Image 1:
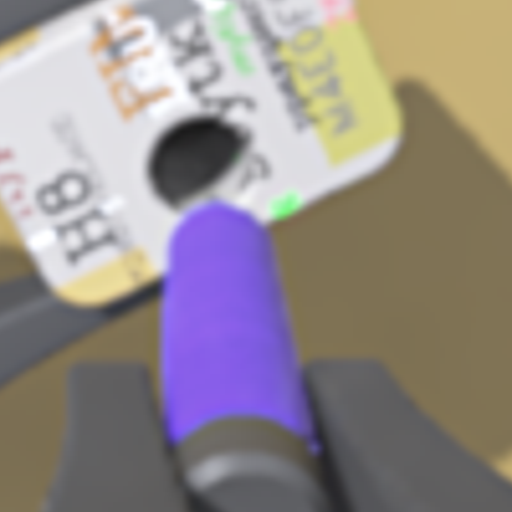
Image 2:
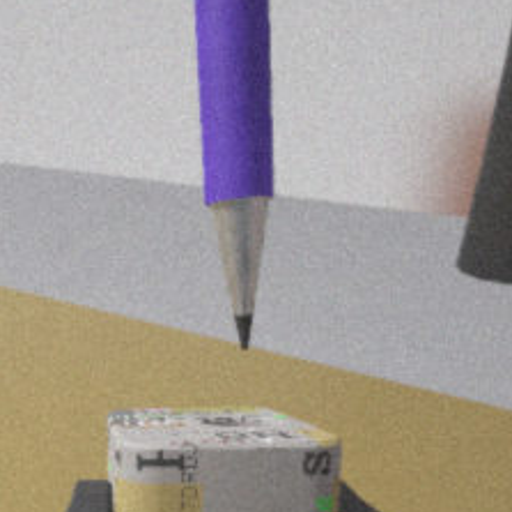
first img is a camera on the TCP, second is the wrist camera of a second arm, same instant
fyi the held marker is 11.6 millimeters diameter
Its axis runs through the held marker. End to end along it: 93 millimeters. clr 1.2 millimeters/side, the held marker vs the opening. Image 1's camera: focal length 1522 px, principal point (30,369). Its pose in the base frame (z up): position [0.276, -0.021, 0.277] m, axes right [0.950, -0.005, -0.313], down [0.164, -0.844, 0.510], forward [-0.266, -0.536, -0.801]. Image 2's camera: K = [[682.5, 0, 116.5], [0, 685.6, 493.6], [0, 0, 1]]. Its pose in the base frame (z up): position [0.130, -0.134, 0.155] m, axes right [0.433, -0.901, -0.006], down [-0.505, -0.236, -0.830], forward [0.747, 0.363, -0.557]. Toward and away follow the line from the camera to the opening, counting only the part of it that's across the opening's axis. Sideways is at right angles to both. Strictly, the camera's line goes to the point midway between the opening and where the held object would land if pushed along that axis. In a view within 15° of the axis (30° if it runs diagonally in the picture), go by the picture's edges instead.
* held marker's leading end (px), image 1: (213,199)
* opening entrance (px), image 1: (201,169)
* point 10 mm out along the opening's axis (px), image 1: (211,191)
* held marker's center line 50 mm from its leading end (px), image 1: (226,330)
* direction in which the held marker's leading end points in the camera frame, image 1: [0.09, -0.35, 0.93]
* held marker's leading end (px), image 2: (244,349)
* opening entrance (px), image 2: (241,421)
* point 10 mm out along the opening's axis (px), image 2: (243,366)
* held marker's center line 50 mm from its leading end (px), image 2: (232,27)
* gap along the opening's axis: 12.9 mm
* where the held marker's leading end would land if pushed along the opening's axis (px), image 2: (242,421)
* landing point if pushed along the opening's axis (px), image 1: (201,170)

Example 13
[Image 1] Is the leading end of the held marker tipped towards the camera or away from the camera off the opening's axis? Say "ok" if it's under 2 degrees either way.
away

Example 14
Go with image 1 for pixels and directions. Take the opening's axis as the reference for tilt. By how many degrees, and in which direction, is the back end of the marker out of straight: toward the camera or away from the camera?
5°, toward the camera

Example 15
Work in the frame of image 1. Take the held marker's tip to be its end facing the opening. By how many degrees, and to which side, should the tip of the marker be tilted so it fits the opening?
4° to the left

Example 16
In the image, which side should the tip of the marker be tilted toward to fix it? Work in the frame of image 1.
Left
